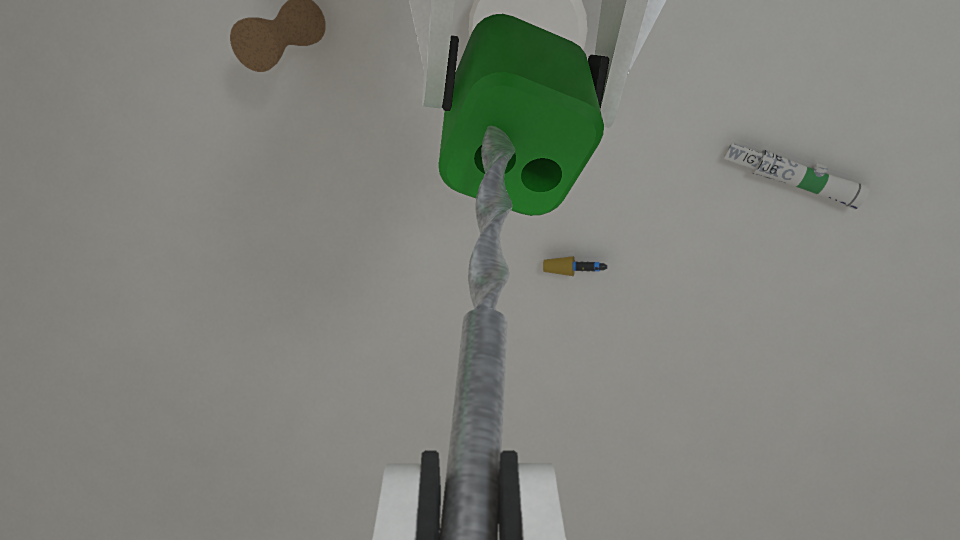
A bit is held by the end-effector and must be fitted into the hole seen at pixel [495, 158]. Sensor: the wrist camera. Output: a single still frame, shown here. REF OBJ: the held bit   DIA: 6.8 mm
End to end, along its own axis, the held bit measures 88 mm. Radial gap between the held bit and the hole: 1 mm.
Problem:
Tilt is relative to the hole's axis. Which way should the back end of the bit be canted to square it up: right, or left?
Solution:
It should be canted right.
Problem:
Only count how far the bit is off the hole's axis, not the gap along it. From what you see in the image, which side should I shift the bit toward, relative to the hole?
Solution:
The left
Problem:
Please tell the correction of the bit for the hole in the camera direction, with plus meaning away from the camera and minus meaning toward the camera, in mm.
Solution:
+5 mm
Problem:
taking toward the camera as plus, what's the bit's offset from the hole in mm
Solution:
+5 mm
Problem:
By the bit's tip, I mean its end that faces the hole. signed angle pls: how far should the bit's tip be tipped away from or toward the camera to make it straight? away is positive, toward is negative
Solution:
+3°
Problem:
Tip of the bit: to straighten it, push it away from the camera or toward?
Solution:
Away
